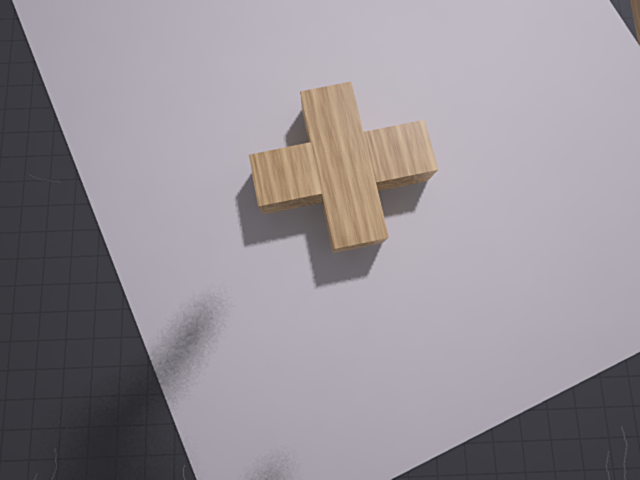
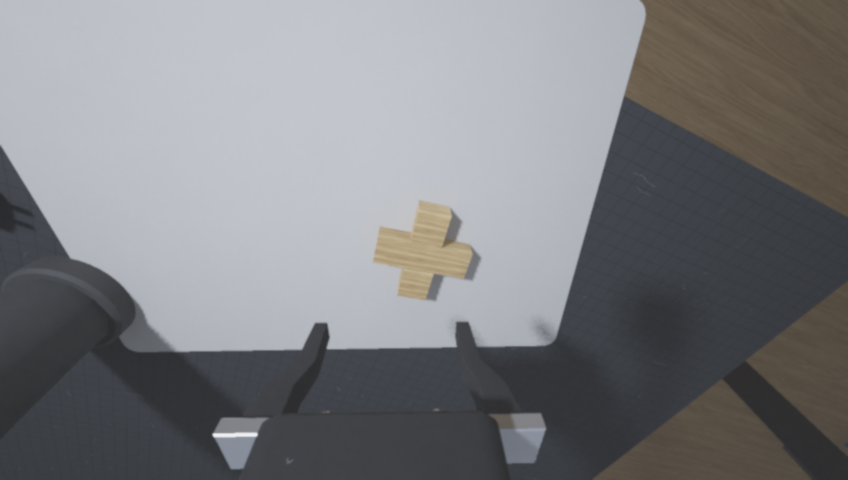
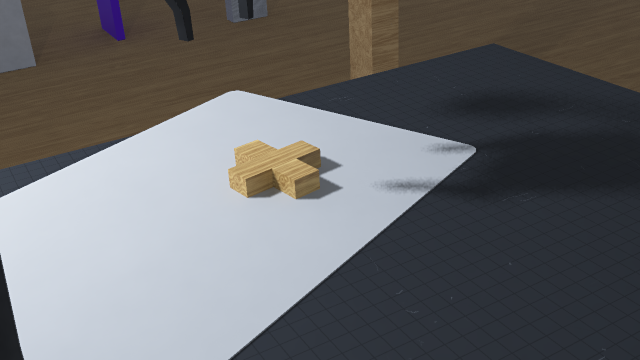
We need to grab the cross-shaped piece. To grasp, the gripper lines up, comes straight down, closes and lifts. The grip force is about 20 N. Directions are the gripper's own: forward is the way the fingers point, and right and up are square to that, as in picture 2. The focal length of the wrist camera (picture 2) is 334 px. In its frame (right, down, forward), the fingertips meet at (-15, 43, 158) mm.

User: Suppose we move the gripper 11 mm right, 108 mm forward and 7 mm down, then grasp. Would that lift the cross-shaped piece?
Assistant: No.

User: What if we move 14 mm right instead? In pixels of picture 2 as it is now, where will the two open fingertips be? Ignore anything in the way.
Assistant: (358, 330) and (484, 329)

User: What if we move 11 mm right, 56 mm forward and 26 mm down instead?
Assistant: (369, 296) and (460, 295)

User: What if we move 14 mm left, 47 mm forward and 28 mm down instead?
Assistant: (328, 307) and (422, 307)

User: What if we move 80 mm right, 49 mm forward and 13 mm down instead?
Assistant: (478, 287) and (572, 286)
